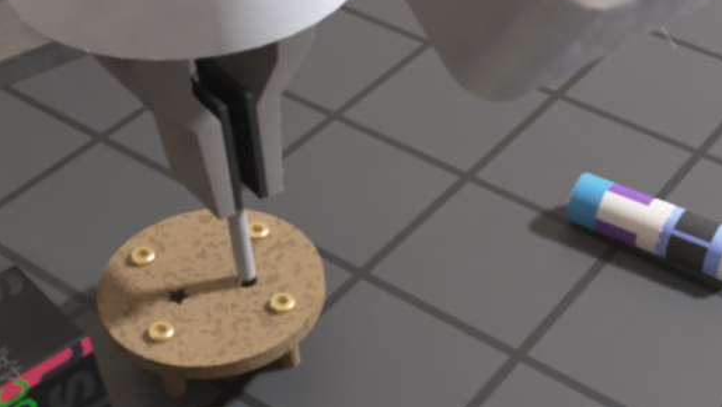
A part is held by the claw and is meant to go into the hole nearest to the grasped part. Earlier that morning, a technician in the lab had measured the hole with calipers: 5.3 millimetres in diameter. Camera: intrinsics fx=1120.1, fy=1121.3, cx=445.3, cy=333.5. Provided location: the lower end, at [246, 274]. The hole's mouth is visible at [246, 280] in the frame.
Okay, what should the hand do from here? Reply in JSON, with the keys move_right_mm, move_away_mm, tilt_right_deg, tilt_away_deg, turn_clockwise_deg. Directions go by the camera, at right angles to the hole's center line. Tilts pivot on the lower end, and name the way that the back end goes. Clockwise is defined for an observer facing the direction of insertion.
{"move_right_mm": -0.1, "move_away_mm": -0.2, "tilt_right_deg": 0, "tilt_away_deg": 0, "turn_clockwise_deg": 0}
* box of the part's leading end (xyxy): [237, 268, 255, 280]
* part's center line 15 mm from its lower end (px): [238, 229]
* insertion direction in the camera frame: [-0.01, 0.68, 0.73]
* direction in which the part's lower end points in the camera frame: [-0.01, 0.68, 0.73]
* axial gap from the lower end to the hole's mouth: 1.9 mm
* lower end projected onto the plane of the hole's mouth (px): [247, 279]
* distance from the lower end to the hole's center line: 0.3 mm
